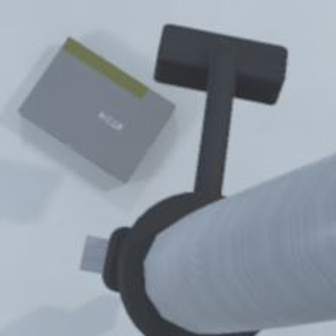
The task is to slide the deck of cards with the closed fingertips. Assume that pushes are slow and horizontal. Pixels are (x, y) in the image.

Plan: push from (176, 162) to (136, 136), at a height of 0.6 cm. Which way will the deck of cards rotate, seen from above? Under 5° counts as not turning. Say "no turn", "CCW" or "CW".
no turn
